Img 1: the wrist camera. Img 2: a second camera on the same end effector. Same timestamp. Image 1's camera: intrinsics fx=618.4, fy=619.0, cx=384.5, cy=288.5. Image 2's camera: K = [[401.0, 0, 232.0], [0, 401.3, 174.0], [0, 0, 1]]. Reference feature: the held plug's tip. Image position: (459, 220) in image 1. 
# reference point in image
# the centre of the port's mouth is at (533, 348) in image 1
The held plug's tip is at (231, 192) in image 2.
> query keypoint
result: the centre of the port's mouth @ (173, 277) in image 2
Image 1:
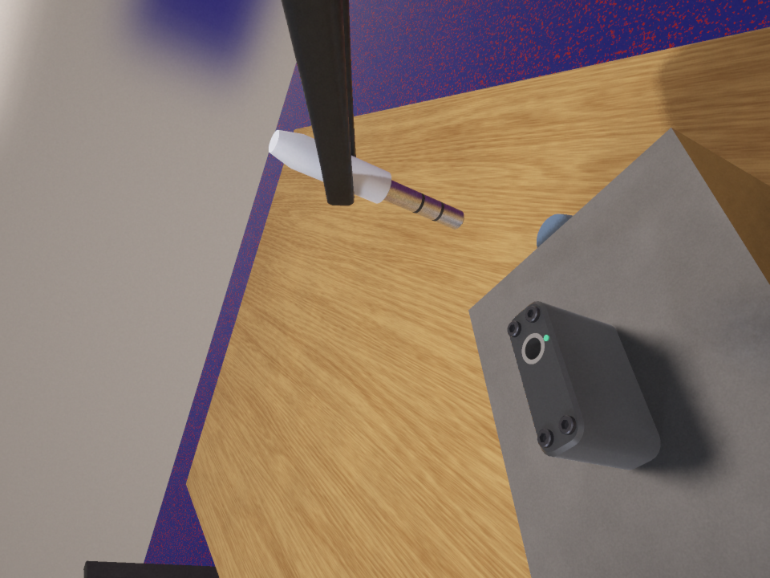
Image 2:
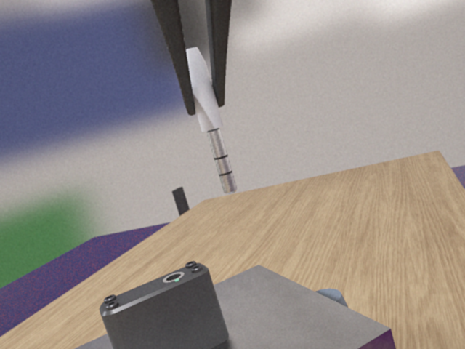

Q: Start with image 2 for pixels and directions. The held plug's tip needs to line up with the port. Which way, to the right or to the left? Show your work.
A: Tip at (231, 192), port at (173, 277)
Gap along the axis ≈ 29.4 mm
Pushed straight in, it lands at (249, 252)
Its miss has a component of 79.3 px to the right
Scale that way ≈ 2.19 px/mm
Offset = 79.3 / 2.19 = 36.2 mm
So: left
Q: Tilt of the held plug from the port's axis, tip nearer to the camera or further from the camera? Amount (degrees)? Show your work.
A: If it were straight, the held plug would be seen about 80° from end-on
It's seen about 78° from end-on
Its back end leans 80 - 78 = 2° nearer to the camera, so its tip points further from the camera
So: further, 2 degrees
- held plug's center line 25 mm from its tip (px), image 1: (395, 193)
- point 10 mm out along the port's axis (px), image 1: (509, 341)
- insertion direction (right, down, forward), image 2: [0.28, 0.95, 0.13]
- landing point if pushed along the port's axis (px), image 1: (527, 247)
